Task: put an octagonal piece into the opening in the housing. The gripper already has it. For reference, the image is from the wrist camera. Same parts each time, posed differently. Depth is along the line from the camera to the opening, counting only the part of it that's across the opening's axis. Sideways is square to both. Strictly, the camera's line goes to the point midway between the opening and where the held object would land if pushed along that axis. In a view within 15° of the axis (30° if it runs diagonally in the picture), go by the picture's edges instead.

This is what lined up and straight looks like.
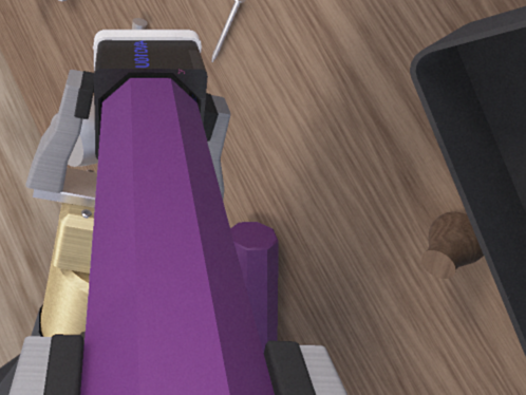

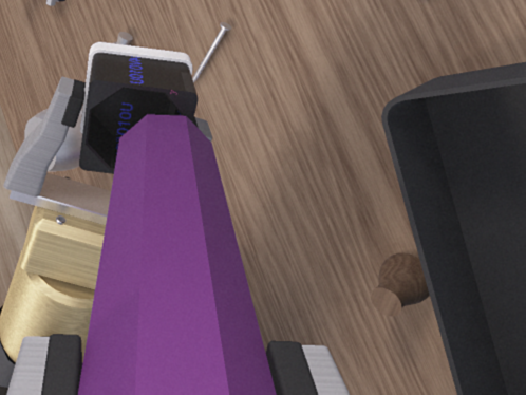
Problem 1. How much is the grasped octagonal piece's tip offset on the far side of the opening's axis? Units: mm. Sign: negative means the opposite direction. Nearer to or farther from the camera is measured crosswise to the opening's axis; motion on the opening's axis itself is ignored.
10.0
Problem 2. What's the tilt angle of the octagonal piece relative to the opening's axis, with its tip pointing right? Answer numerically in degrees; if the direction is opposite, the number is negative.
3
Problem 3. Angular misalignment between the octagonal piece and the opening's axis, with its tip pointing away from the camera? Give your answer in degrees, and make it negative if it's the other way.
9
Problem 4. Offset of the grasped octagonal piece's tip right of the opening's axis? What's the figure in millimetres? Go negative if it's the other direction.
10.6

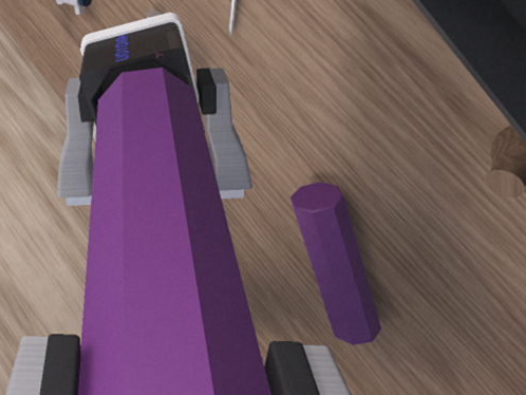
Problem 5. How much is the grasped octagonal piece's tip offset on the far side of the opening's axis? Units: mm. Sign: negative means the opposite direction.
-2.8
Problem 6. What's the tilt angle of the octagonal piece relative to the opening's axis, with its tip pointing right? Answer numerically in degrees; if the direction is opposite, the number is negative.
0
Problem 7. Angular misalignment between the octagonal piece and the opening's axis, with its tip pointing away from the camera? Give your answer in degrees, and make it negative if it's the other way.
-2
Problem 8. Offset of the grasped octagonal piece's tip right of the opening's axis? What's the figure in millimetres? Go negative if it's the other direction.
1.5

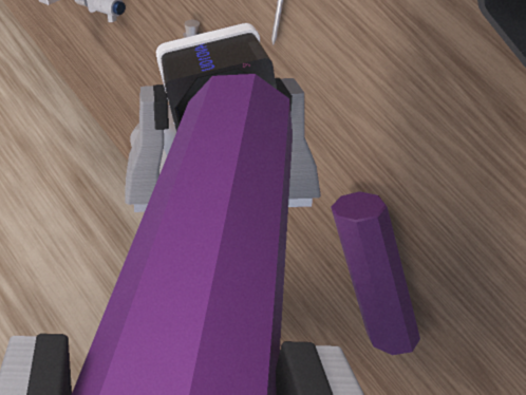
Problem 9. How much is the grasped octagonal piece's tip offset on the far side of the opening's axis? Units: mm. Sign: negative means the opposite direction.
-7.5
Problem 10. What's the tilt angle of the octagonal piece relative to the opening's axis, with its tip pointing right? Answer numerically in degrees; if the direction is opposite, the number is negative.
18
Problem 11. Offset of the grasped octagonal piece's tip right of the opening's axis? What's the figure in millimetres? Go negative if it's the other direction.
4.8

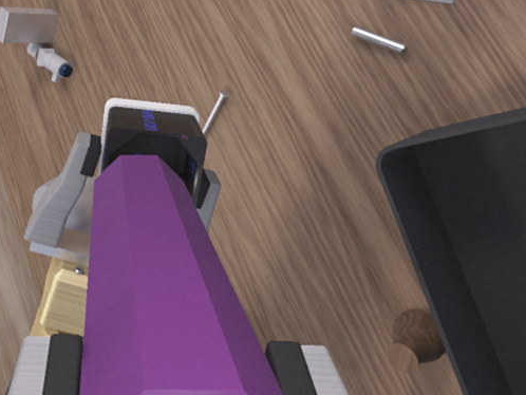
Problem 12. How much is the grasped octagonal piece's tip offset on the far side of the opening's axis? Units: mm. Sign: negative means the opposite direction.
1.2
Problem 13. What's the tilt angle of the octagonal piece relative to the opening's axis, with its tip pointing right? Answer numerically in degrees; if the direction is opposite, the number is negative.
-2
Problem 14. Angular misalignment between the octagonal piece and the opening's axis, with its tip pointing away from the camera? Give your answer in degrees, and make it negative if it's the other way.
8
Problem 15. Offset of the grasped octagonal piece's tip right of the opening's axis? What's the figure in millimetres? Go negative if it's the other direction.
-6.9

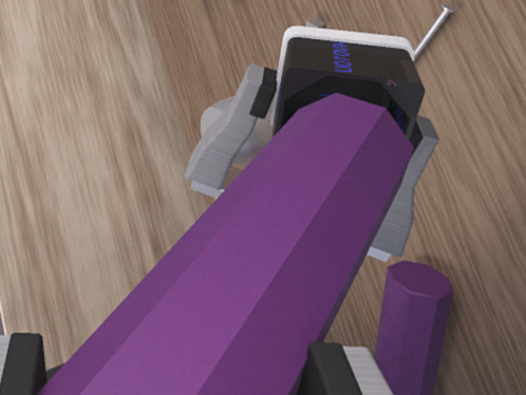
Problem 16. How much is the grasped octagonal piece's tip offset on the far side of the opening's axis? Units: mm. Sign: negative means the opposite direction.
2.3
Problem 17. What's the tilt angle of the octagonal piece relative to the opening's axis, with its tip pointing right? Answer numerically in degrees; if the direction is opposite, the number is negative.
20
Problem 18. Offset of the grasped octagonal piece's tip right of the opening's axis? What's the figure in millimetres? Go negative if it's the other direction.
2.2

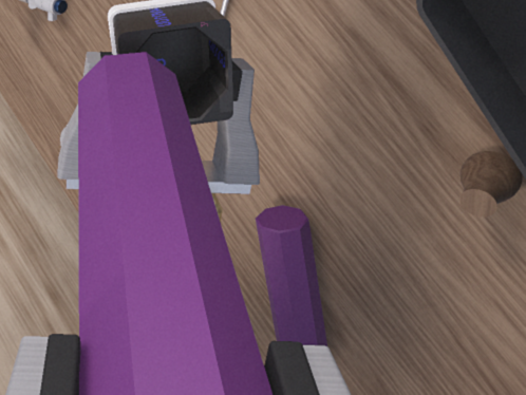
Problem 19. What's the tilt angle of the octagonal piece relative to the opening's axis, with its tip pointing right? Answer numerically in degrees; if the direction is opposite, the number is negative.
4
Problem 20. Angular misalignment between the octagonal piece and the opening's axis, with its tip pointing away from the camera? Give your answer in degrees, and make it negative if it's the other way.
-10
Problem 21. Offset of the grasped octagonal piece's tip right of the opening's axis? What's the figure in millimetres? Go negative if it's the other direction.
-20.3

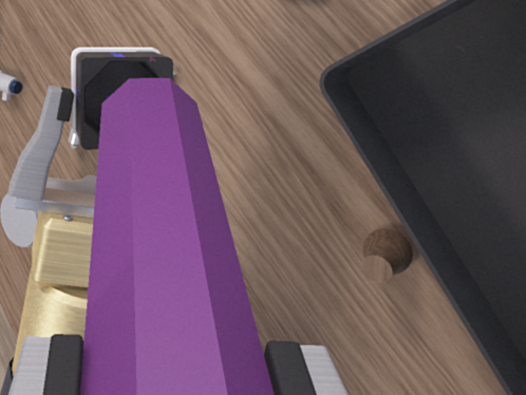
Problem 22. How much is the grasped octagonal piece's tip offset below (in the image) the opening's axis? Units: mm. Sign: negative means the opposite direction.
-0.8
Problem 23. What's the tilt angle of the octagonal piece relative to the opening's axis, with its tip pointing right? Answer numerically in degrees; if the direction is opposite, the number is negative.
10
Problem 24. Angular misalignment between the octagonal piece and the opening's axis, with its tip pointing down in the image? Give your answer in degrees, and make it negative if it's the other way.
-19
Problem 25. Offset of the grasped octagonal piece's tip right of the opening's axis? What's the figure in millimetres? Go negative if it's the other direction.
2.3
